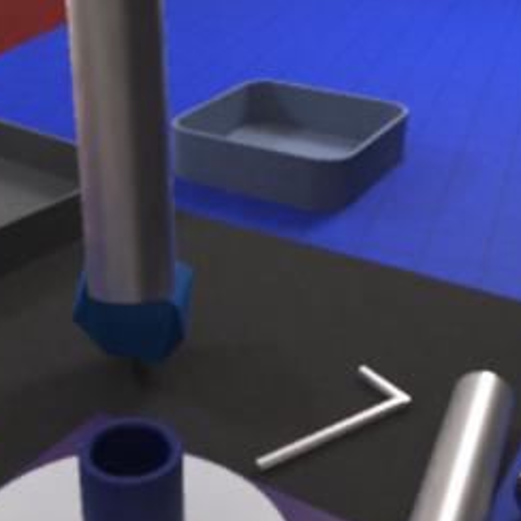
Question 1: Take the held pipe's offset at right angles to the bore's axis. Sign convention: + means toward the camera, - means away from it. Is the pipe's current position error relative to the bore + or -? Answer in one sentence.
The error is +.

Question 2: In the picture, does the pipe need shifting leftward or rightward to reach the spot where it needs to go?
It needs shifting leftward.

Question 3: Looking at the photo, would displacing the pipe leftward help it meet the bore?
Yes

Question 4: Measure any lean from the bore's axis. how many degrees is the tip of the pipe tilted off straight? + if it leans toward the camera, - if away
+11°

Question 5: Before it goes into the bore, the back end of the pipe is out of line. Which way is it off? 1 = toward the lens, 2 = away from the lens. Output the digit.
2
